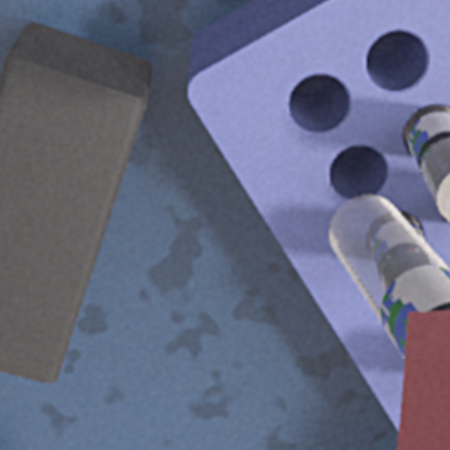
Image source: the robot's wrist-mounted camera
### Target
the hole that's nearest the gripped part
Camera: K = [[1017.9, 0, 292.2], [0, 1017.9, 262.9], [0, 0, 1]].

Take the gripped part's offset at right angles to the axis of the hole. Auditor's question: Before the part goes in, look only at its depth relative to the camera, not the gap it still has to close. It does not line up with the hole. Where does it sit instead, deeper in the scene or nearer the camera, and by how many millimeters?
Deeper in the scene, 0.9 mm
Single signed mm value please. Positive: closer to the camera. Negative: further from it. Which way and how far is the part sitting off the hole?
-0.9
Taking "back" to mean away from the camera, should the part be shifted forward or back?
forward
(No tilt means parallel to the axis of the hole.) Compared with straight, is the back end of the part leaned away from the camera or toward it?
Toward the camera
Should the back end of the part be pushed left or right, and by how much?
Left, 8.9°
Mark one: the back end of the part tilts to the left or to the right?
right
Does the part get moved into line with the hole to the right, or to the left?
left
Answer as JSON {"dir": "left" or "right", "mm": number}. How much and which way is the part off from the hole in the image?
{"dir": "right", "mm": 0.9}
